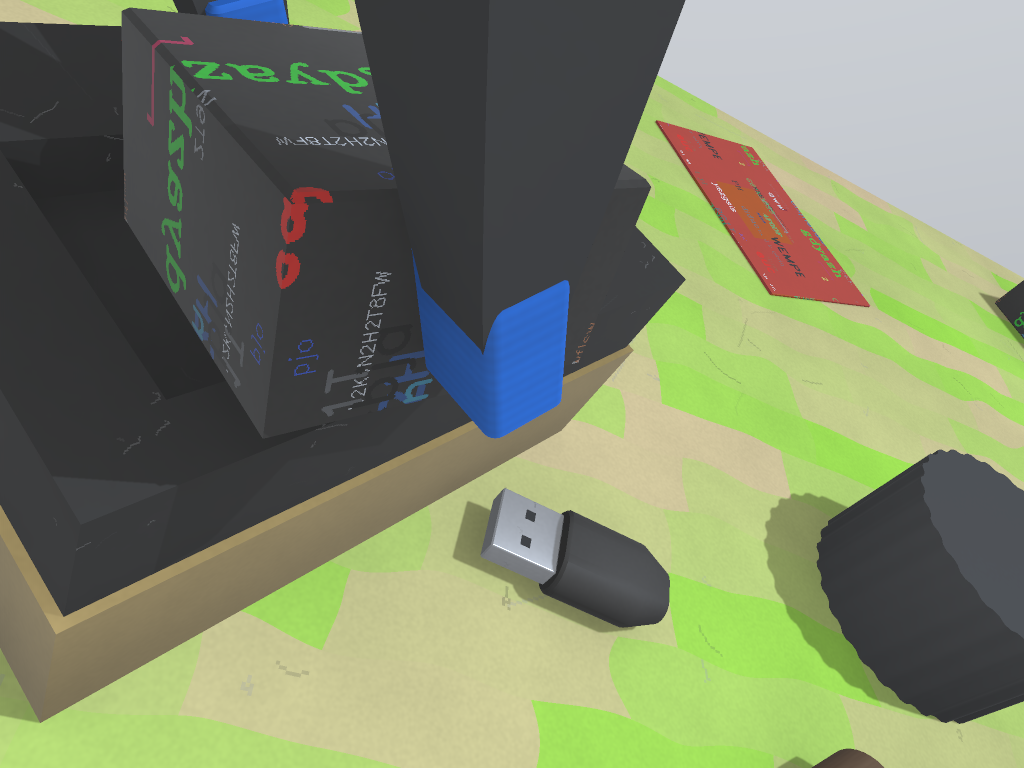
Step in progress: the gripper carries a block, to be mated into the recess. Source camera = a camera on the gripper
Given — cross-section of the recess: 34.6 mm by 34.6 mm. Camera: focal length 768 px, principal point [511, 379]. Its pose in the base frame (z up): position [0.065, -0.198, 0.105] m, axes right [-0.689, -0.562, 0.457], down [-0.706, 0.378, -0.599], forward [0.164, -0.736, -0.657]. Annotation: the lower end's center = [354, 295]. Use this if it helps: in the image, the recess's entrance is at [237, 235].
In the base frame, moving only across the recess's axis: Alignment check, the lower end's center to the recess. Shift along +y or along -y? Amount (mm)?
0.0 mm

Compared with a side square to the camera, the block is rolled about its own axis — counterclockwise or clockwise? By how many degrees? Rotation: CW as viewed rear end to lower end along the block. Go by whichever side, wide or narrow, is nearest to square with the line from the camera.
33.6° counterclockwise

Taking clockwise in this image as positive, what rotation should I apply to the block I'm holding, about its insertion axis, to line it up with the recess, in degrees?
-10.5°

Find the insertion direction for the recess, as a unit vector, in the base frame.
[0.00, 0.00, -1.00]

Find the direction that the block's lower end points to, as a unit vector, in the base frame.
[-0.26, 0.02, -0.97]

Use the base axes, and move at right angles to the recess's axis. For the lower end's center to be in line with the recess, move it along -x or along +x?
+x

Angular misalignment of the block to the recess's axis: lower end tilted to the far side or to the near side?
near side

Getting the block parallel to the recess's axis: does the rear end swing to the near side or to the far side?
near side

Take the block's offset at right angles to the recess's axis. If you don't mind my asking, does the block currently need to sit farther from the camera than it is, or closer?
farther

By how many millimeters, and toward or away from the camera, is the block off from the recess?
9.8 mm toward the camera.

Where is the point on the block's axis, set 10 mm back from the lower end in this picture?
[371, 207]

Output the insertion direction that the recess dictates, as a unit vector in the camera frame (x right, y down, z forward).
[-0.46, 0.60, 0.66]

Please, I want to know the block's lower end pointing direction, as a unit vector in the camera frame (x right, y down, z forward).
[-0.28, 0.77, 0.57]

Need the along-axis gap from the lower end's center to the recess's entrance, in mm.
6.8

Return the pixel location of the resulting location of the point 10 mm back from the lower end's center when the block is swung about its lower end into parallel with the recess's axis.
[389, 223]

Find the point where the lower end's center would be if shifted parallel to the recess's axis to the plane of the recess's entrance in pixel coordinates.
[334, 338]

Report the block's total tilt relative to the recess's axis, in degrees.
15.1
